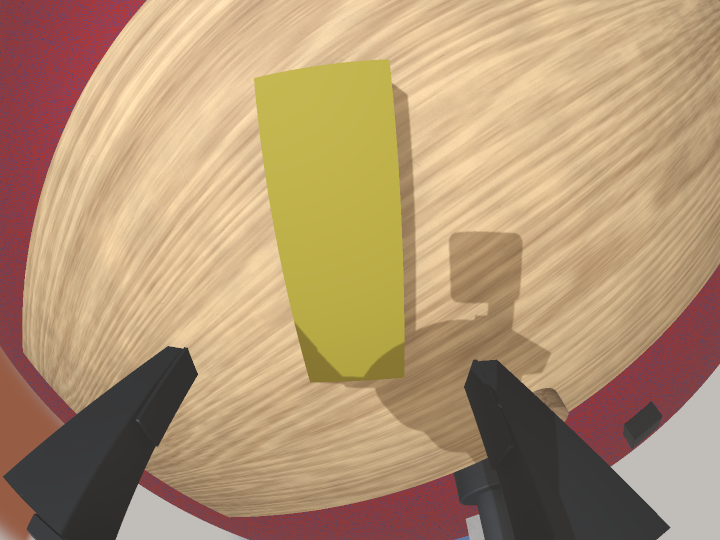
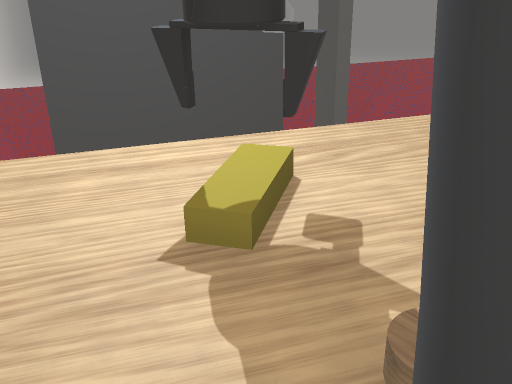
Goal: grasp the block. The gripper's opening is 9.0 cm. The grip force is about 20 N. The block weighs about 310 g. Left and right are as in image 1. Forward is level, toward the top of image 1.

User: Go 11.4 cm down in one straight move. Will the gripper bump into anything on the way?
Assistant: Yes.
